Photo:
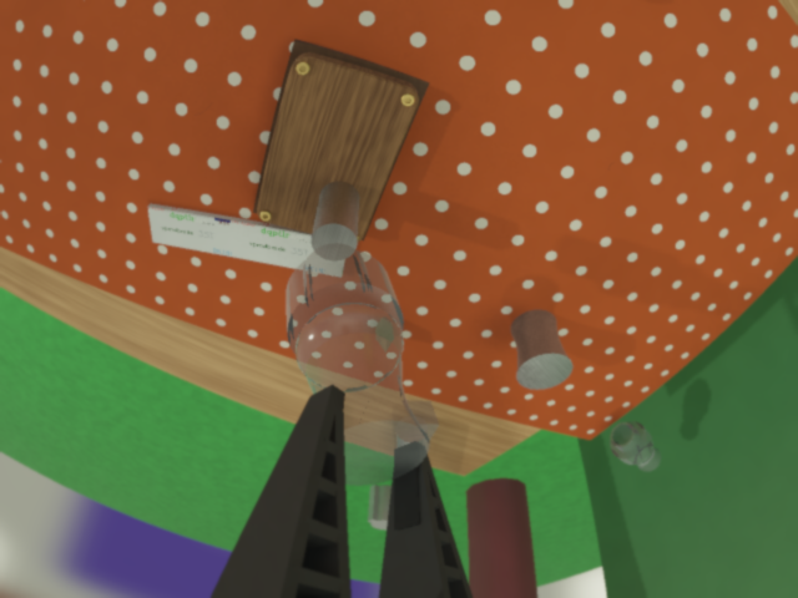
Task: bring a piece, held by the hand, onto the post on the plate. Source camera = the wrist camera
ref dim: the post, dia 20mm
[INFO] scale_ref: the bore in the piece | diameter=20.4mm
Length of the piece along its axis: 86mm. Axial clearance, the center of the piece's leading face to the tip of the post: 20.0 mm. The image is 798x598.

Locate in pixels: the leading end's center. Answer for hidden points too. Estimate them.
x=334, y=270
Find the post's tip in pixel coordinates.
x=334, y=242
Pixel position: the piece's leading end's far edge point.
x=332, y=296
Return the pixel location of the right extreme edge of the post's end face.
x=356, y=245
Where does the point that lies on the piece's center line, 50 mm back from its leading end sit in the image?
x=351, y=357
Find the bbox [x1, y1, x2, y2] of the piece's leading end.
[302, 242, 364, 296]
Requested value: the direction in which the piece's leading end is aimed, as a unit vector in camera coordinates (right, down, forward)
[-0.22, -0.58, 0.78]
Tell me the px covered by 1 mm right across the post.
2.3
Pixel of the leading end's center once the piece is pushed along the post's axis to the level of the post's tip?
x=337, y=240
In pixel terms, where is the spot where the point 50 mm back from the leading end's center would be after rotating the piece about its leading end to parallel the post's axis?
x=324, y=373
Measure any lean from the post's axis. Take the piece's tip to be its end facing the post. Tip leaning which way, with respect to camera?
Away from the camera.
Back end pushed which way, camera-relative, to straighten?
Away from the camera.
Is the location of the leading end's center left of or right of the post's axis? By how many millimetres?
right, 1.3 mm
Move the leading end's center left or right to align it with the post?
left
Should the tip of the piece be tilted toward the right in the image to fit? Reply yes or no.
yes
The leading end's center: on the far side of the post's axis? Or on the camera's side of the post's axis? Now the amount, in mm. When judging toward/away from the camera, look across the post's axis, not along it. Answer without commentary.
camera's side, 1.4 mm
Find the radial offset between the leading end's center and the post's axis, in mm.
1.9 mm
